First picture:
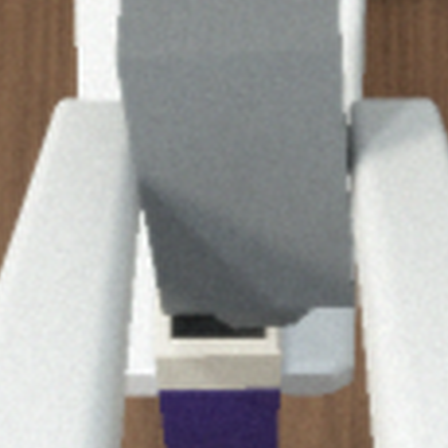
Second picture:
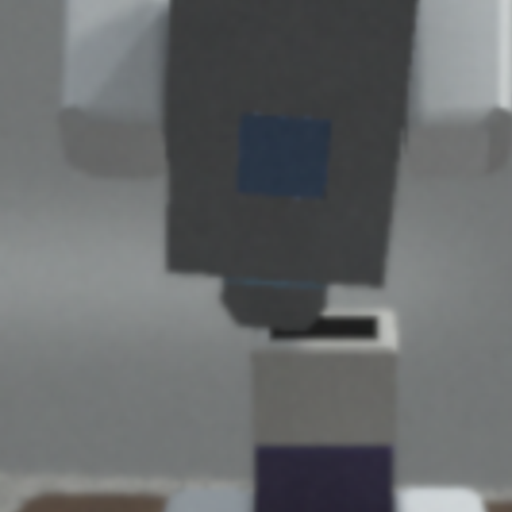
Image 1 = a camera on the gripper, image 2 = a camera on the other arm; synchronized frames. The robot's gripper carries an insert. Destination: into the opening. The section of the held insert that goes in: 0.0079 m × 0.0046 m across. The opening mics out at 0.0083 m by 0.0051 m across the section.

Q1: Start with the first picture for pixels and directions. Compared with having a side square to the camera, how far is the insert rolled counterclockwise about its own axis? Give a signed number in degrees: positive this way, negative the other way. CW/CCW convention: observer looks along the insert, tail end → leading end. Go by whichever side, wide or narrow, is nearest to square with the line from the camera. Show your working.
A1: Across its leading end, its midline runs from [234, 314] to [293, 311]
Square to the camera, that would run from [234, 316] to [293, 309]
So it's rolled about 5° clockwise
So: -5
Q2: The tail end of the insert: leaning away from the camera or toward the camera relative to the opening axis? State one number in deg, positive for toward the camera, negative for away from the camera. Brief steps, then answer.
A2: If it were straight, the insert would be seen about 24° from end-on
It's seen about 38° from end-on
Its tail end leans 38 - 24 = 14° away from the camera, so its leading end points toward the camera
So: -14
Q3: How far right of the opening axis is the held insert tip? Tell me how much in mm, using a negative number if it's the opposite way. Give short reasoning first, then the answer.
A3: Leading end at [264, 313], opening at [217, 312]
Gap along the axis ≈ 0.6 mm
Pushed straight in, it lands at [264, 316]
Its miss has a component of 46.1 px right
Scale that way ≈ 11.66 px/mm
Offset = 46.1 / 11.66 = 4.0 mm
So: 4.0
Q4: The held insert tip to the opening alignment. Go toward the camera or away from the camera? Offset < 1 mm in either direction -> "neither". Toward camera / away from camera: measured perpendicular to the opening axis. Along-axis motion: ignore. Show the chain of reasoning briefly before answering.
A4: The first picture: leading end at [264, 313], opening at [217, 312]
The second picture: leading end at [272, 317], opening at [324, 327]
Let g be the gap along the axis, d the offset away from the first picture's camera, and s the offset to the right in the first picture
s ≈ 4.0 mm
In the first picture it looks -0.2 mm out along the axis: 0.41 g + 0.91 d - 0.03 s = -0.2
In the second picture it looks 0.8 mm out along the axis: 0.92 g - 0.39 d = 0.8
Solving: g = 0.7 mm, d = -0.4 mm
So: neither
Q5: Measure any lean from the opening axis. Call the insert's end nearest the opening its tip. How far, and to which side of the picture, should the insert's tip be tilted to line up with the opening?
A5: 4° to the left
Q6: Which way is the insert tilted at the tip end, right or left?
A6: Right
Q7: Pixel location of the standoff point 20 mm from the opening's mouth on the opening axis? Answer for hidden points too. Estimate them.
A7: [213, 203]
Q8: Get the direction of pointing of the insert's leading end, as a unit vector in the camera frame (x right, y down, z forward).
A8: [0.07, 0.65, 0.75]
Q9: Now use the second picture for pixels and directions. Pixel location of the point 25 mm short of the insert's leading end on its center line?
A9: [292, 8]
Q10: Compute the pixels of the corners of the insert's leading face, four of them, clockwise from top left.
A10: [239, 303], [306, 308], [305, 331], [237, 327]
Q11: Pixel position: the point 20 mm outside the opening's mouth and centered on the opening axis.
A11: [324, 61]
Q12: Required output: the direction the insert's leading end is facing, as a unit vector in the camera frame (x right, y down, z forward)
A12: [-0.08, 0.71, 0.70]
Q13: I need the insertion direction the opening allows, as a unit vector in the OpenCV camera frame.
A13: [0.00, 0.86, 0.51]
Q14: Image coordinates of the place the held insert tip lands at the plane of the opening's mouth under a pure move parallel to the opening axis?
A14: [272, 325]
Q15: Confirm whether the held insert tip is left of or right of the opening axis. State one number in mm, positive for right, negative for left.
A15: -3.9
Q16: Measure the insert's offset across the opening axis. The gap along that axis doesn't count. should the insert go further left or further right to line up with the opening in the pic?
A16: further right
